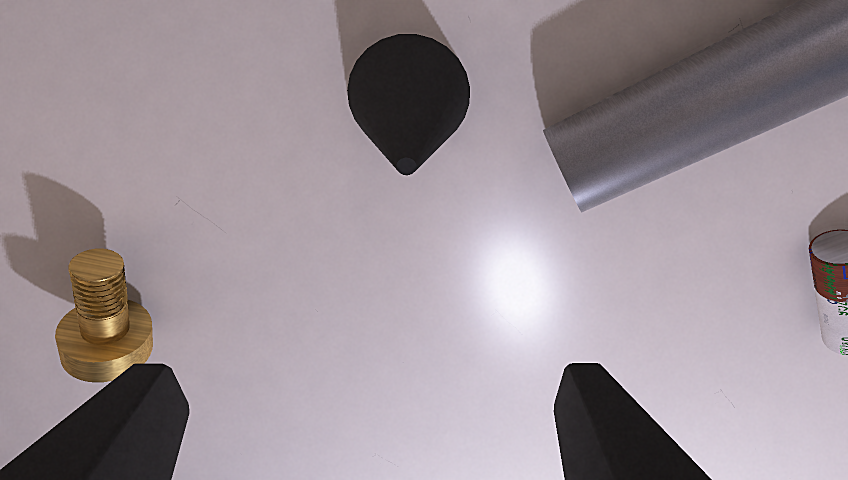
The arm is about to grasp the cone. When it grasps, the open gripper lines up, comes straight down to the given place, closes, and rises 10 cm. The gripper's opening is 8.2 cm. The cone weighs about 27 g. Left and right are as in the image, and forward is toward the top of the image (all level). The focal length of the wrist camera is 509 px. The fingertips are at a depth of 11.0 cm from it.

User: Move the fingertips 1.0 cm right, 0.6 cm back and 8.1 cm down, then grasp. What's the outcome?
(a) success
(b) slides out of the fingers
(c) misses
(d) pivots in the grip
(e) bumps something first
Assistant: c
